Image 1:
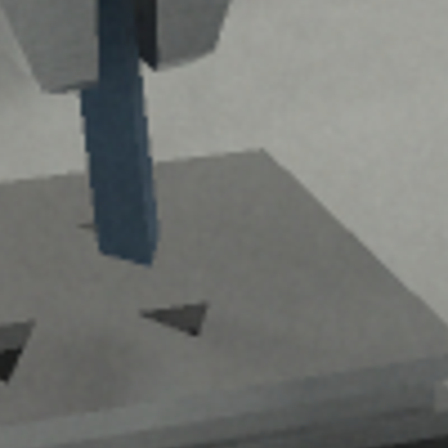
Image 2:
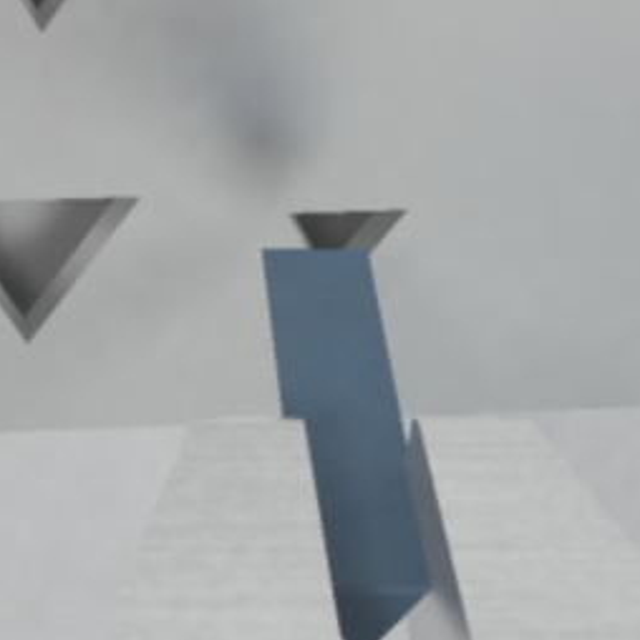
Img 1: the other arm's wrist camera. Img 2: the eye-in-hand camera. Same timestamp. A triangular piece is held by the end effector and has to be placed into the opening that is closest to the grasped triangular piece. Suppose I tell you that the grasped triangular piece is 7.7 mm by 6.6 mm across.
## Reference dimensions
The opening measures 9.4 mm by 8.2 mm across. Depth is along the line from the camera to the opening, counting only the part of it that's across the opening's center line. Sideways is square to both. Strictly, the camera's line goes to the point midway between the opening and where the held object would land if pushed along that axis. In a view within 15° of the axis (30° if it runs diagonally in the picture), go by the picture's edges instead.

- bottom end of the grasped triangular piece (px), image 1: (137, 254)
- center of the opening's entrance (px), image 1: (180, 317)
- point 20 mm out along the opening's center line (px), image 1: (184, 156)
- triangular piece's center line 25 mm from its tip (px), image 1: (113, 50)
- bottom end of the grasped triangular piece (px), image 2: (311, 270)
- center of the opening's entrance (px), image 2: (342, 240)
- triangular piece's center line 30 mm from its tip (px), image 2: (359, 569)
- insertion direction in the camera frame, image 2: [-0.10, -0.59, 0.80]
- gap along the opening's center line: 7.4 mm
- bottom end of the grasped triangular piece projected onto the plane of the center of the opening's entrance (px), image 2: (290, 211)
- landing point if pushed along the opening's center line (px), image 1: (136, 312)
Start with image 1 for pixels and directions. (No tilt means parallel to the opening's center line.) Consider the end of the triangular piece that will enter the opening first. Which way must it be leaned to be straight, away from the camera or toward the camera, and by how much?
Toward the camera, 2.4°
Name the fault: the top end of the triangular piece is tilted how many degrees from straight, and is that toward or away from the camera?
2.4 degrees toward the camera
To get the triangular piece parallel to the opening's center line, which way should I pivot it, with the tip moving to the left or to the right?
left
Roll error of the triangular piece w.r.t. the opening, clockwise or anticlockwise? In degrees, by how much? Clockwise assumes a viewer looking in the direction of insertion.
anticlockwise, 2.3 deg
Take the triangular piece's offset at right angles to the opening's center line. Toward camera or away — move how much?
1.1 mm toward the camera.
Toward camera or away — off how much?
1.1 mm away from the camera.
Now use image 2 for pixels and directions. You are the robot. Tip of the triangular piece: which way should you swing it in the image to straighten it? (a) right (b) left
b
